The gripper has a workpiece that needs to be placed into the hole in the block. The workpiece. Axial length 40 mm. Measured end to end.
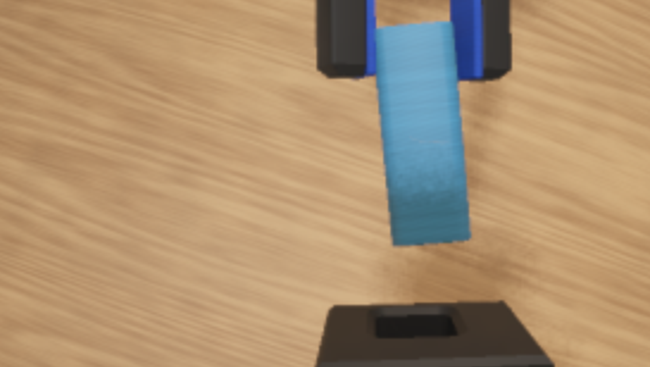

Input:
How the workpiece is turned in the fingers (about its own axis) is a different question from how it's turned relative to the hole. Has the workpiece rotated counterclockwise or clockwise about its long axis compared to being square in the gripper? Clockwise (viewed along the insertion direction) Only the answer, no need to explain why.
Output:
clockwise
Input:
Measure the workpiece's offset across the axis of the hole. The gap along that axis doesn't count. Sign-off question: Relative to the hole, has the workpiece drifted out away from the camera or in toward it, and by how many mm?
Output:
Out away from the camera, 4 mm
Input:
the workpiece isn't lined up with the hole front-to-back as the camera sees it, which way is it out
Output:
back, away from the camera
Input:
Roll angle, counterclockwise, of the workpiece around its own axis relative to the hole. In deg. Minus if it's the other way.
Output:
-6
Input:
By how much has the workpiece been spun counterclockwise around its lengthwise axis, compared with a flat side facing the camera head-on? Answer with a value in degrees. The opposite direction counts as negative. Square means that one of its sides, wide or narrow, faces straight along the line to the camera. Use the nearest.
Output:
-2
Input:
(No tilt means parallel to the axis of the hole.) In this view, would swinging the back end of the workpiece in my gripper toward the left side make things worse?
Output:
Yes
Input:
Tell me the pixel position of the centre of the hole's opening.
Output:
(415, 320)
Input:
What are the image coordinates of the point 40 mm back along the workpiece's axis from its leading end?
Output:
(413, 32)
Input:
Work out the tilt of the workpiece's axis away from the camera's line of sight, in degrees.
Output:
81°
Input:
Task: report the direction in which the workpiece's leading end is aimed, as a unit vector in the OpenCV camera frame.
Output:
[0.09, 0.97, 0.23]
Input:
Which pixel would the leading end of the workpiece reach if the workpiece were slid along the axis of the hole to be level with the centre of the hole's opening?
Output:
(432, 314)
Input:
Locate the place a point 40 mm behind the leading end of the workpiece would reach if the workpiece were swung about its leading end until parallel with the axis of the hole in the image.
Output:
(430, 31)
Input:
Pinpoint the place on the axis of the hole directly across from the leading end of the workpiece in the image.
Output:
(413, 239)
